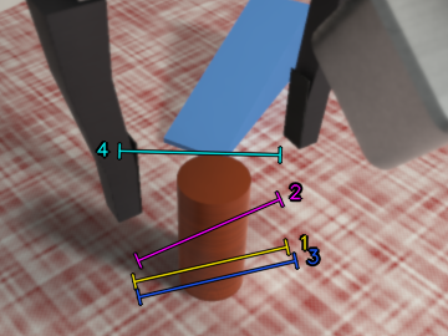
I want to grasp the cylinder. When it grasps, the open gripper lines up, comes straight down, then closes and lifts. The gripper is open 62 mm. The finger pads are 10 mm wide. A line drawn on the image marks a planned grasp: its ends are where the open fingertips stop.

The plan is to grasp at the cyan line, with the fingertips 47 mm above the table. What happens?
The fingers miss it, and close on air.
